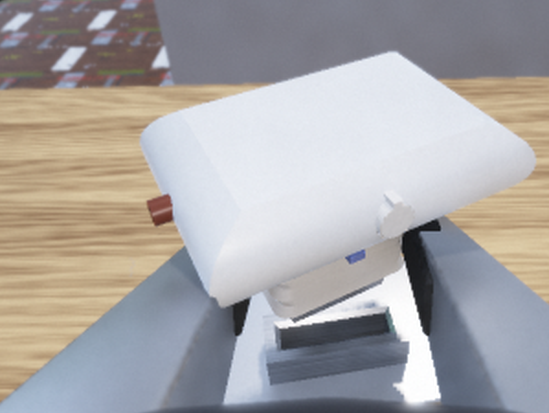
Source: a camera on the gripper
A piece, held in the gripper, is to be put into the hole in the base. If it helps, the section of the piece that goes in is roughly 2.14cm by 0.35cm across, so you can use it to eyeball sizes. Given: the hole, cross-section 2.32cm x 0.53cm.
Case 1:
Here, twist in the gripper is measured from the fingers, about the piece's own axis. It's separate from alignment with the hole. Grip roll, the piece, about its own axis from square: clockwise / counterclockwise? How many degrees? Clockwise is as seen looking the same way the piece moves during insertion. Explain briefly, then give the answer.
Across its bottom, its midline runs from [291, 317] to [377, 278]
Square in the fingers, that would run from [286, 298] to [384, 296]
So it's rolled about 28° counterclockwise
=> counterclockwise, 28°
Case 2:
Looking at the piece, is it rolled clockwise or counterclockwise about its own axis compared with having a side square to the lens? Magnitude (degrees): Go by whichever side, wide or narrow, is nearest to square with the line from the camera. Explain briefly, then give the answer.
Across its bottom, its midline runs from [291, 317] to [377, 278]
Square to the camera, that would run from [286, 299] to [384, 295]
So it's rolled about 27° counterclockwise
=> counterclockwise, 27°
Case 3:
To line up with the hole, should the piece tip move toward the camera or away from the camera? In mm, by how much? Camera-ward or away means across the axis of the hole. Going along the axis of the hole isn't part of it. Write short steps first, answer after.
Bottom at [335, 297], hole at [334, 327]
Gap along the axis ≈ 7.1 mm
Pushed straight in, it lands at [336, 318]
Its miss has a component of 8.6 px away from the camera
Scale that way ≈ 3.9 px/mm
Offset = 8.6 / 3.9 = 2.2 mm
=> toward, 2.2 mm
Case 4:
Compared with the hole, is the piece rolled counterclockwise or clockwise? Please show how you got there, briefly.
Across its bottom, its midline runs from [291, 317] to [377, 278]
Matched to the hole, that would run from [286, 304] to [383, 290]
So it's rolled about 19° counterclockwise
=> counterclockwise
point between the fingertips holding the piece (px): [332, 230]
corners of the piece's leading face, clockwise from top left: [287, 311], [373, 273], [381, 284], [294, 323]
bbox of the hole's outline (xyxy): [278, 309, 390, 346]
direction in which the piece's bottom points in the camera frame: [0.03, 0.79, 0.62]
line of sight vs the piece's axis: 39°
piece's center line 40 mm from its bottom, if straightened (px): [329, 138]
